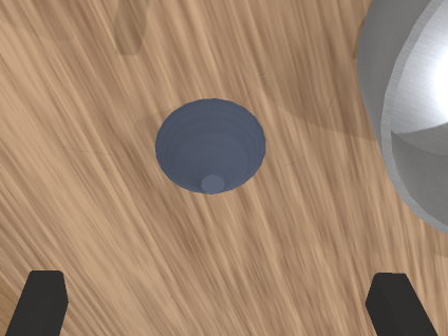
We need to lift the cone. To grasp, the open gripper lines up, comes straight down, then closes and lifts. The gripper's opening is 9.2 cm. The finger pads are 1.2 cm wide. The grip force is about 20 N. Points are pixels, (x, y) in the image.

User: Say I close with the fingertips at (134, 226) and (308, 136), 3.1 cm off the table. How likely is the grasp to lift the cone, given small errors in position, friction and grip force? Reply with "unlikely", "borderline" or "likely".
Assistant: borderline
